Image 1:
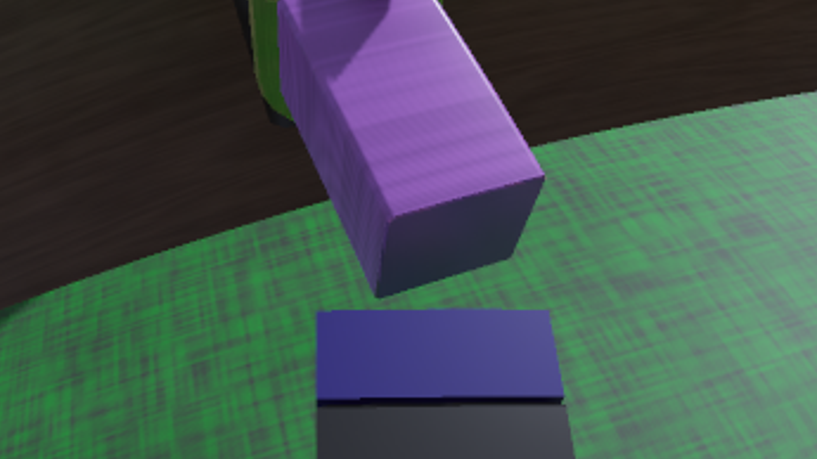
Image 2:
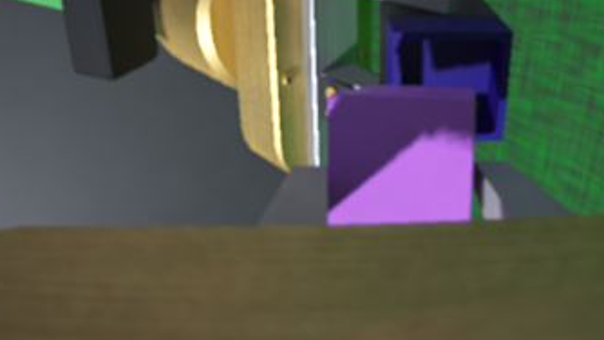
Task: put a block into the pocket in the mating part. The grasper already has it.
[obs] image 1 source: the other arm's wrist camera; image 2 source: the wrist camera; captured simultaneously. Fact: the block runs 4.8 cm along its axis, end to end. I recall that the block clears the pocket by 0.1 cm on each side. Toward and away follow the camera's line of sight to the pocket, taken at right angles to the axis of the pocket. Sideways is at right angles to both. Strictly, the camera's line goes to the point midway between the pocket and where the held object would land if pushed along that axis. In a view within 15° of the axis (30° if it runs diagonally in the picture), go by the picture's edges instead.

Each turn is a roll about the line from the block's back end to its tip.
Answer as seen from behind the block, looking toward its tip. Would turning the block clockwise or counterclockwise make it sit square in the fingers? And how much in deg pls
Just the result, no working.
2 degrees counterclockwise

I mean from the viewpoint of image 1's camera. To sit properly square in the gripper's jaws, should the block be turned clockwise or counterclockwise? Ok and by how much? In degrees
2 degrees clockwise

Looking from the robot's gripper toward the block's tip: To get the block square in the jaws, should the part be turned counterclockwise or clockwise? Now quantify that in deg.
2 degrees counterclockwise
